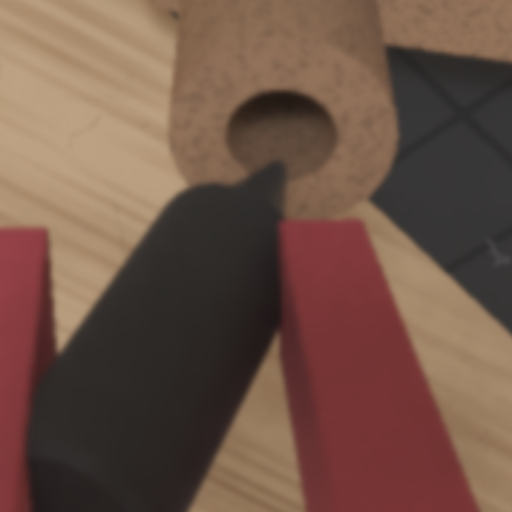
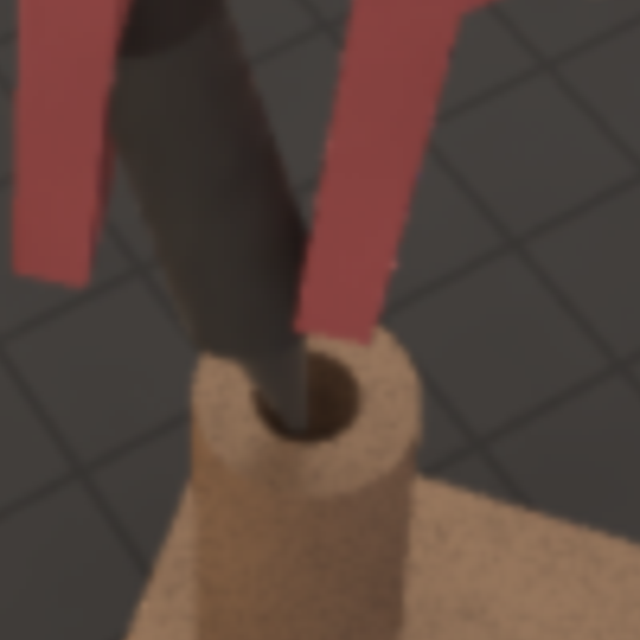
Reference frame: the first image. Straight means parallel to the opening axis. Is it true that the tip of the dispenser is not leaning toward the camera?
Yes

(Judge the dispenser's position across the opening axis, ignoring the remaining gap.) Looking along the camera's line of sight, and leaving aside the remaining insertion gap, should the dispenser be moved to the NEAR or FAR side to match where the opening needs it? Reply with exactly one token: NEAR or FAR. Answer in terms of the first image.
NEAR

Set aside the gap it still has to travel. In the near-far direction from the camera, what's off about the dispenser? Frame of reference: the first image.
It's too far from the camera.

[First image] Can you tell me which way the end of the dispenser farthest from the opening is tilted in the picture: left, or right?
Left
